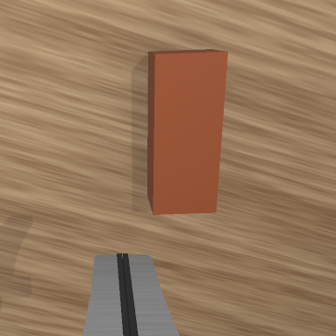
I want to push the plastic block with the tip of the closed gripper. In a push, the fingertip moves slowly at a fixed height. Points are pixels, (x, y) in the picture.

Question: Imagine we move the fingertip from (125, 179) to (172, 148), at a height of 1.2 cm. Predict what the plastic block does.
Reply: It slides, and turns counterclockwise by about 20° (seen from above).
